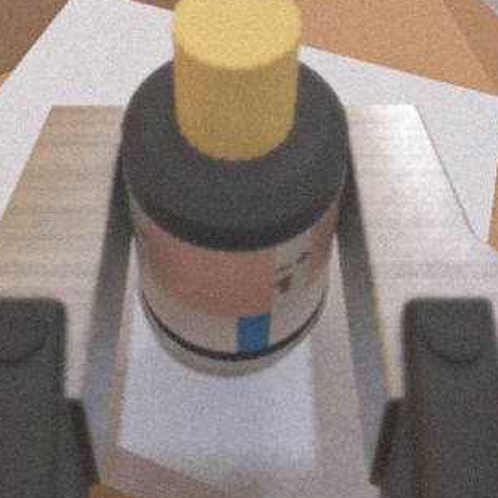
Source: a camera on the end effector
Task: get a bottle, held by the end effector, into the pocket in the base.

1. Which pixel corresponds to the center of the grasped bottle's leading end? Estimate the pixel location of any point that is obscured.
(233,275)
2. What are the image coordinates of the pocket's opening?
(232,269)
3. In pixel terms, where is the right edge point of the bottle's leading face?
(307,276)
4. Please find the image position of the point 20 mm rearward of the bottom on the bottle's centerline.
(234,176)
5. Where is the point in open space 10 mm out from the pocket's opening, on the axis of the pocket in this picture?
(233,227)
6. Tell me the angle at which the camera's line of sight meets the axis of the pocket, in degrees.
29°
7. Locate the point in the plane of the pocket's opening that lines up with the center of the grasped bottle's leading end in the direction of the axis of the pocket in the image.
(232,302)
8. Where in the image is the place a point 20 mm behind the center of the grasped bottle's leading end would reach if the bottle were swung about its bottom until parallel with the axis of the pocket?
(234,176)
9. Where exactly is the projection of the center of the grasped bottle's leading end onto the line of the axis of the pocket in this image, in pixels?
(233,241)
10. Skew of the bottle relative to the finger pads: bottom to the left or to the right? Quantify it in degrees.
0°
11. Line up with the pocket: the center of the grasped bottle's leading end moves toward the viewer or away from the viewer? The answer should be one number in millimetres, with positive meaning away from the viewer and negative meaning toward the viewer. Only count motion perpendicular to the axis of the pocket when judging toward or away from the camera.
+4.4
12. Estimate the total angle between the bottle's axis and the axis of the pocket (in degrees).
0°
